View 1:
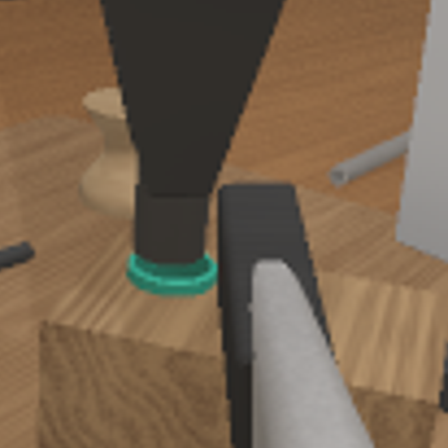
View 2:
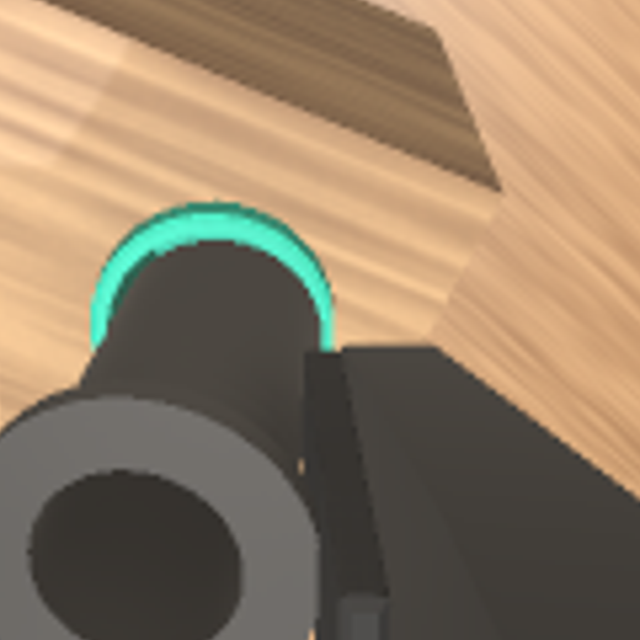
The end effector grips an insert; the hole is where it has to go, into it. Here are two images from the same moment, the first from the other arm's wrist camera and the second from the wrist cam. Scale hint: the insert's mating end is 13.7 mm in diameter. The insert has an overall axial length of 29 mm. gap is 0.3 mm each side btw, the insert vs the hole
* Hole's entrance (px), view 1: (172, 262)
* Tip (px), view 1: (168, 247)
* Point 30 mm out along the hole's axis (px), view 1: (184, 108)
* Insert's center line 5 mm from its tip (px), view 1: (170, 223)
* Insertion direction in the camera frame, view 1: [-0.07, 0.93, 0.36]
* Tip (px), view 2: (220, 336)
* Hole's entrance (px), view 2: (210, 332)
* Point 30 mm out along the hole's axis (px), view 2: (179, 570)
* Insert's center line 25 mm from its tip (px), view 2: (149, 526)
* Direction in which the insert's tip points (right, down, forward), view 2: [0.21, -0.43, 0.88]
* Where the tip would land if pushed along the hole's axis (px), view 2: (222, 320)
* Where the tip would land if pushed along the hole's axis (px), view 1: (167, 260)
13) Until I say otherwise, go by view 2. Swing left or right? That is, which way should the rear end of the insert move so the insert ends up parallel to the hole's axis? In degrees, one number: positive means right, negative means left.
+5.8
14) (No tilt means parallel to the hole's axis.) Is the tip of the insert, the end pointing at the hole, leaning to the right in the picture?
Yes
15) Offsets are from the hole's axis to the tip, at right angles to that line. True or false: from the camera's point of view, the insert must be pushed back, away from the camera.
True
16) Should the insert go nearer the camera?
No
